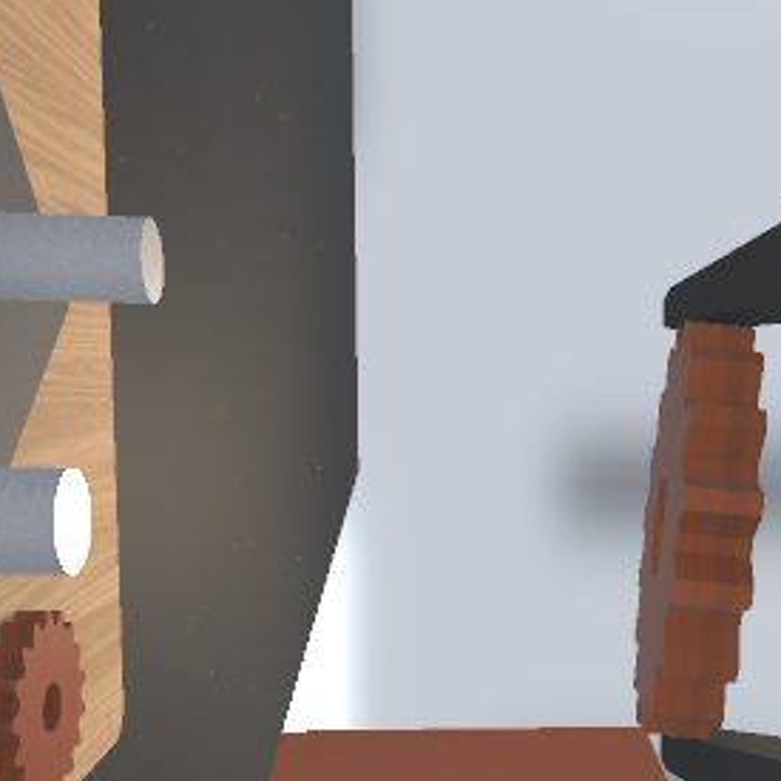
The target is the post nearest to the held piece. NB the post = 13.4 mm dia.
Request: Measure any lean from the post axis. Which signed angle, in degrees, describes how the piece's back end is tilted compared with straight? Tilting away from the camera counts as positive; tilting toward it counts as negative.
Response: -8°
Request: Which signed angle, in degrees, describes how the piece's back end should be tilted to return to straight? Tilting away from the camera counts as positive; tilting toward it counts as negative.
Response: +8°
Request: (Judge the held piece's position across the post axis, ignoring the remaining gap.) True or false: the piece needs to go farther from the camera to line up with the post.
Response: True
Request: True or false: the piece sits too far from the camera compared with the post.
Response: False
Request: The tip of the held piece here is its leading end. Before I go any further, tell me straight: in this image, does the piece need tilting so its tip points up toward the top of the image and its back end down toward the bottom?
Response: No
